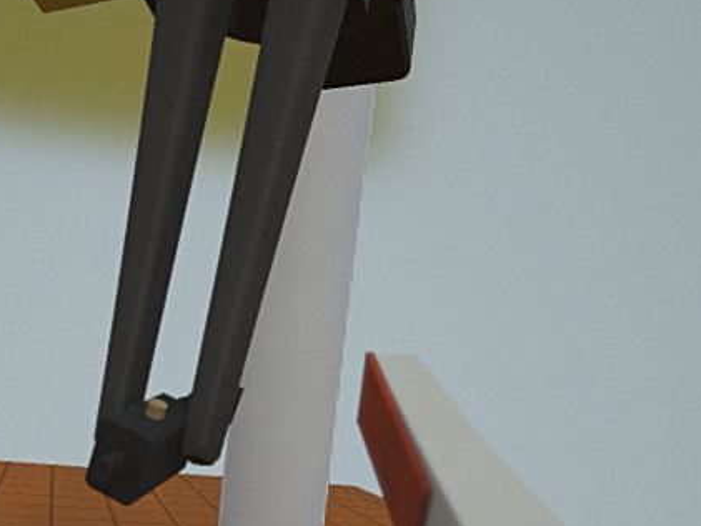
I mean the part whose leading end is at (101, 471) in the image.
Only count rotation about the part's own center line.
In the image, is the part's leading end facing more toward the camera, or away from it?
Toward

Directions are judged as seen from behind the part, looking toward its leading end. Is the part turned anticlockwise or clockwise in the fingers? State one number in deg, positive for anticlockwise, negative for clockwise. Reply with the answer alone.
23

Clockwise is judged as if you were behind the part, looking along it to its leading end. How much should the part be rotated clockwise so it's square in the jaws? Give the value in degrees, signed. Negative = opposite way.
23

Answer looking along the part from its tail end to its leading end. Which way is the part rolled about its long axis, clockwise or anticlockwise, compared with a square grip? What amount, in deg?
23 degrees anticlockwise

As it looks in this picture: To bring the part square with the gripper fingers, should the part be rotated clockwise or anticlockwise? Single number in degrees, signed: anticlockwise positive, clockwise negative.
23
